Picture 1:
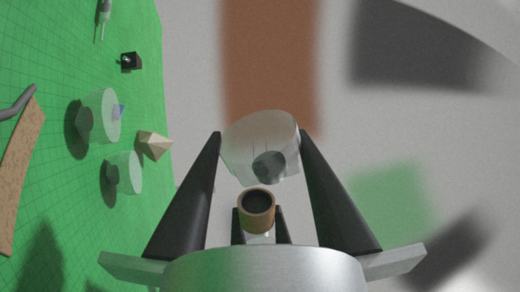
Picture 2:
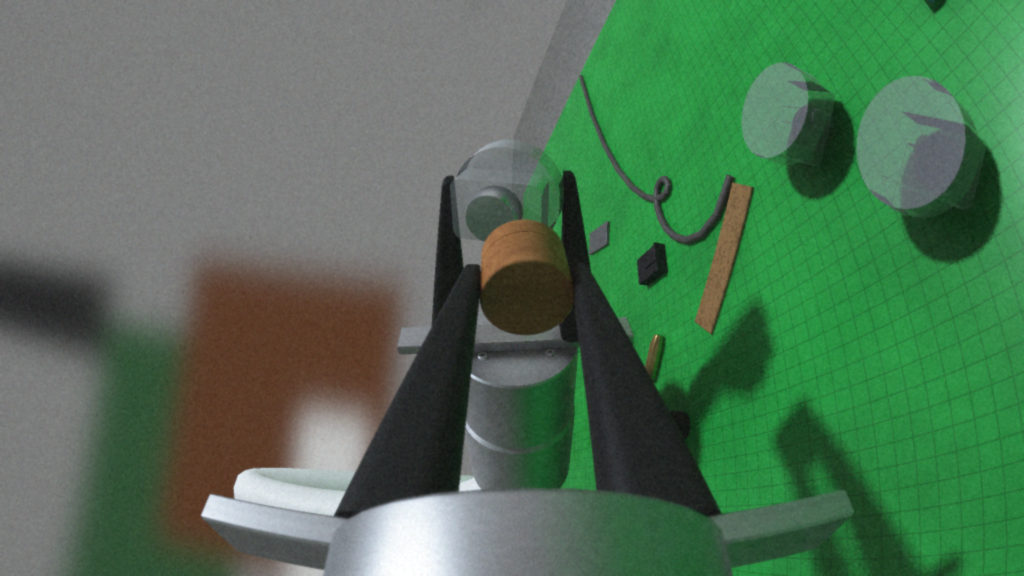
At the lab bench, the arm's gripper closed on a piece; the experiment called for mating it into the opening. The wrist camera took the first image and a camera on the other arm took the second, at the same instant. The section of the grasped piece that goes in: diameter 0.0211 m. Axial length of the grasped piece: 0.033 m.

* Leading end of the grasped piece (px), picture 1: [272, 172]
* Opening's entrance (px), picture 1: [256, 201]
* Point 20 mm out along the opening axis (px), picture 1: [255, 181]
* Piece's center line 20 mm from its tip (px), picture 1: [262, 150]
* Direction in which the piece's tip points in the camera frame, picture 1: [0.32, 0.73, 0.60]
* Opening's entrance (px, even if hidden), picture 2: [523, 256]
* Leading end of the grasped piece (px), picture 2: [489, 220]
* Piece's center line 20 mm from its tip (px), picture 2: [504, 200]
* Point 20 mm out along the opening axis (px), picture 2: [520, 227]
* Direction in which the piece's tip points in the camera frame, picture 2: [-0.28, 0.53, -0.80]
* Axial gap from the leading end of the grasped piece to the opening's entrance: 0.027 m
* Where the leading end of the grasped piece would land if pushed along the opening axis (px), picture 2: [489, 257]
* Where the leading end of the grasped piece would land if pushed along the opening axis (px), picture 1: [271, 200]

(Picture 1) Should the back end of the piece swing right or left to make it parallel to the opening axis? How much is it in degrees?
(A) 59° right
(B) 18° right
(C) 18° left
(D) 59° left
B

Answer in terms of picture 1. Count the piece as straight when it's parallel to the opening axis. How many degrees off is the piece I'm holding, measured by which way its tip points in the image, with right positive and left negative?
18°

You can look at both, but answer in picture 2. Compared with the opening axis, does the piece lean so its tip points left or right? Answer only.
Left

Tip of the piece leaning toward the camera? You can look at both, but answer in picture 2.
Yes
